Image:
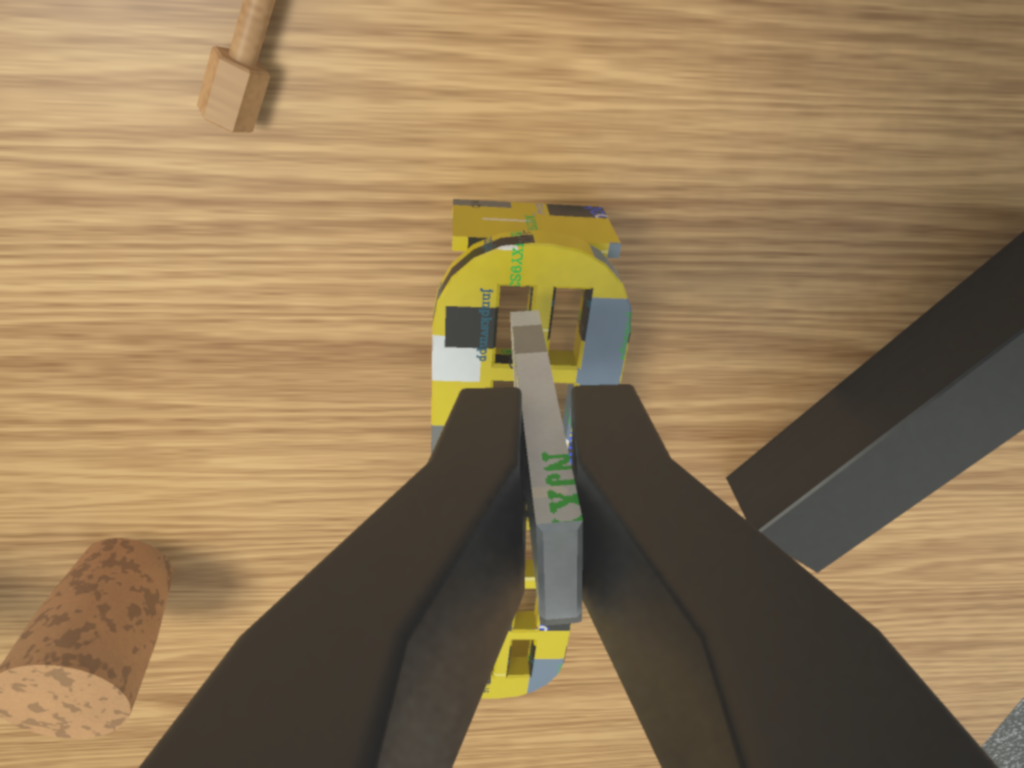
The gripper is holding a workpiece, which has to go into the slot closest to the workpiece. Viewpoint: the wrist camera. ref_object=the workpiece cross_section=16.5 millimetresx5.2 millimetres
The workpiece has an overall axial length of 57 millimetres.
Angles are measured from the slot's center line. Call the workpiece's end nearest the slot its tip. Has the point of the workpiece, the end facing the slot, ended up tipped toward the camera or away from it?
Away from it

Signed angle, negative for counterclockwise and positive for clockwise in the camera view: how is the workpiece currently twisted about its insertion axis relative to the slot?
-7°

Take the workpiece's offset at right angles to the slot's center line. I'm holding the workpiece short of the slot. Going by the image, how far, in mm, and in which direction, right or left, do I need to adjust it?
1.7 mm, left

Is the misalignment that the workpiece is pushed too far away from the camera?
No
